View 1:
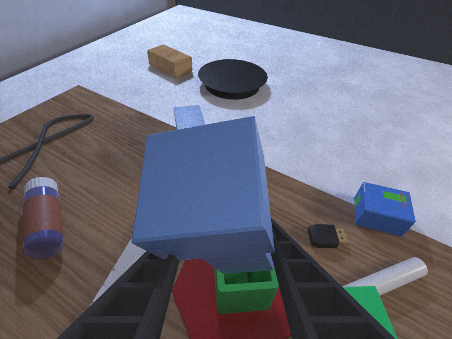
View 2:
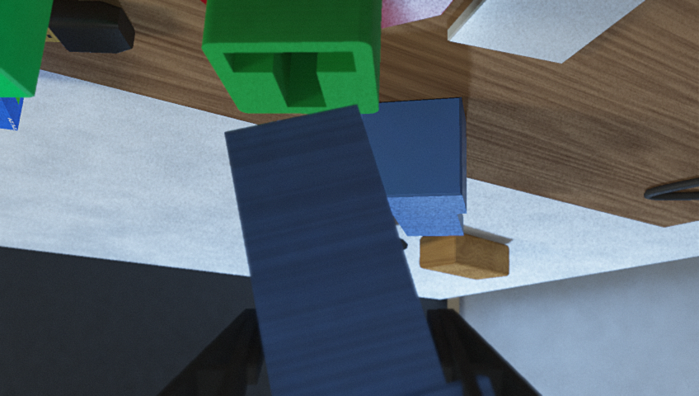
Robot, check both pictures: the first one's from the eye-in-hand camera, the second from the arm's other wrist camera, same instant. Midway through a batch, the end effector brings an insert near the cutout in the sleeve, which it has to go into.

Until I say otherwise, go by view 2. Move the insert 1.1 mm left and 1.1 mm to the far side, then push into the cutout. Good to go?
Not yet. Tilt the insert's tail end 14° left and 16° to the far side, pivoting on its leading end. Roll it 5° counterclockwise, as seen from its tail end. Then make that move, and guide it straight in.
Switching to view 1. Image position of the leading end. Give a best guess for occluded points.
[246, 246]
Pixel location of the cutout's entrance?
[245, 260]
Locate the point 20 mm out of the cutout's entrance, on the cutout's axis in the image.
[248, 245]
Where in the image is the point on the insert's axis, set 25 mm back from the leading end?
[238, 235]
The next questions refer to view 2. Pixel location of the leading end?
[297, 154]
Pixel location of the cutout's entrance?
[297, 82]
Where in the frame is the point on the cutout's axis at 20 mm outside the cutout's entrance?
[292, 153]
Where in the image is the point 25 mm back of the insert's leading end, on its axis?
[318, 240]
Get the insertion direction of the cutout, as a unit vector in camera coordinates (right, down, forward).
[0.04, -0.96, 0.28]
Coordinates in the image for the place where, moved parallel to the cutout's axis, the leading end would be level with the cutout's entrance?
[302, 80]
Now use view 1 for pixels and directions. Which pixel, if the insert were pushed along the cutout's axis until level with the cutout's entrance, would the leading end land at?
[243, 261]
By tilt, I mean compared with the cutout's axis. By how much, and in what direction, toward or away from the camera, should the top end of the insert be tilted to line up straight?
18° away from the camera
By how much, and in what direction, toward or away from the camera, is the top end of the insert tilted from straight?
18° toward the camera
